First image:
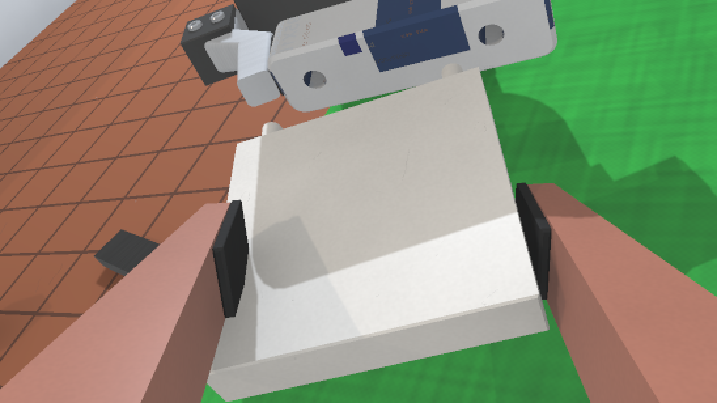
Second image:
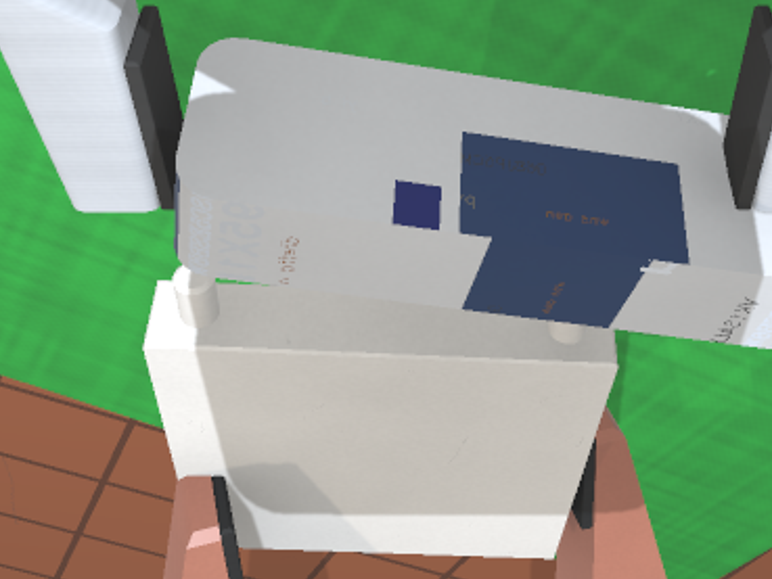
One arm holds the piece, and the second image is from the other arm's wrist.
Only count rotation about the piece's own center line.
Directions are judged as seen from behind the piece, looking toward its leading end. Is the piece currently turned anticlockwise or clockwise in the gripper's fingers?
anticlockwise
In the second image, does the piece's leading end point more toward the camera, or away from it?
toward
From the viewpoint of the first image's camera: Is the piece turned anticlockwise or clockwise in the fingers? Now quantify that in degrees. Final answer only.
anticlockwise, 17°
